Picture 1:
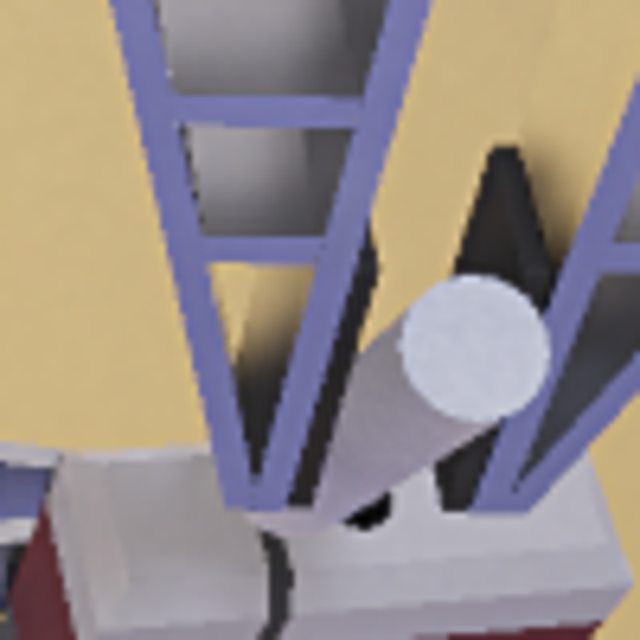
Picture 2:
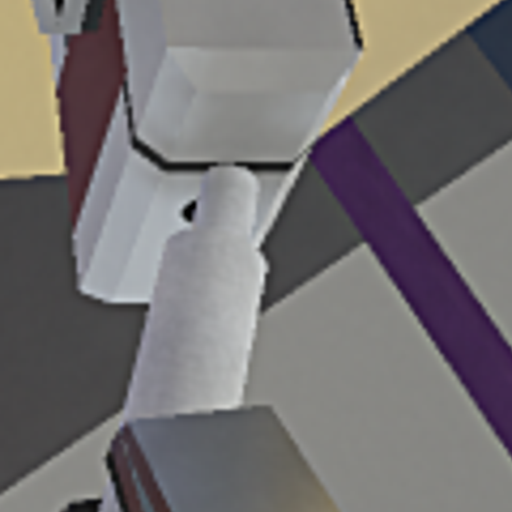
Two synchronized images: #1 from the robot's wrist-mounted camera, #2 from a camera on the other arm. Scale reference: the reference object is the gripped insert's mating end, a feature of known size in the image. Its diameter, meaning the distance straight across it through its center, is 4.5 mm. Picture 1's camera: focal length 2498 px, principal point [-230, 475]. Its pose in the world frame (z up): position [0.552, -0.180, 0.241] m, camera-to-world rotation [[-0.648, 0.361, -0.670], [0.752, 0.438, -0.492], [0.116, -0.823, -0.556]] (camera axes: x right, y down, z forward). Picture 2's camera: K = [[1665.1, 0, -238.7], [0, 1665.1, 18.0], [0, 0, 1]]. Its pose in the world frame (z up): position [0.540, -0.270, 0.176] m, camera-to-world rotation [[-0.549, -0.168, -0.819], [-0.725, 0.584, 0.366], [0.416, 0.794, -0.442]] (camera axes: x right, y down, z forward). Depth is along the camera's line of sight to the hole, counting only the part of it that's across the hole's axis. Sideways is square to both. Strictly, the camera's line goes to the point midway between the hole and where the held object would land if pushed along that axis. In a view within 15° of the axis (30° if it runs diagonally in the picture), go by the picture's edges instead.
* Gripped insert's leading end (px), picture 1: [270, 501]
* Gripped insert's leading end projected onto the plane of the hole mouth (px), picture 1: [266, 510]
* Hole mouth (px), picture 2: [214, 210]
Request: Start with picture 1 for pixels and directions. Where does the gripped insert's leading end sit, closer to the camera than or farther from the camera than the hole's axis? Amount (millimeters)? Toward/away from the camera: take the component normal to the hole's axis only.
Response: 4.8 mm closer
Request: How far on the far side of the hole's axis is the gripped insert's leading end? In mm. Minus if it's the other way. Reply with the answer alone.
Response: -4.8
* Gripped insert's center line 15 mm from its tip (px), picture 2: [198, 332]
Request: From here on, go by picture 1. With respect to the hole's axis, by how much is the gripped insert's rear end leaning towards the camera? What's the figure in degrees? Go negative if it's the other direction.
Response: 20.1
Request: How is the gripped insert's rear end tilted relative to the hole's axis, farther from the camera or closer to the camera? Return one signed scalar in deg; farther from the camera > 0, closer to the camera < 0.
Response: -20.1
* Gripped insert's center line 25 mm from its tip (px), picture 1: [354, 439]
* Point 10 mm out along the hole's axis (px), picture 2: [233, 319]
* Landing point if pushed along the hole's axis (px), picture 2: [228, 167]
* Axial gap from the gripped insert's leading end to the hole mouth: 1.4 mm
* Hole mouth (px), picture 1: [358, 498]
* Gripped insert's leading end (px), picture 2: [231, 181]
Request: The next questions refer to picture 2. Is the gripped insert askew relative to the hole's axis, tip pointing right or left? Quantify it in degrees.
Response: 17.1° right
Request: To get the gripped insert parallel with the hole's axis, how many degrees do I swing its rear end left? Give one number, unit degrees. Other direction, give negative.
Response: -17.1
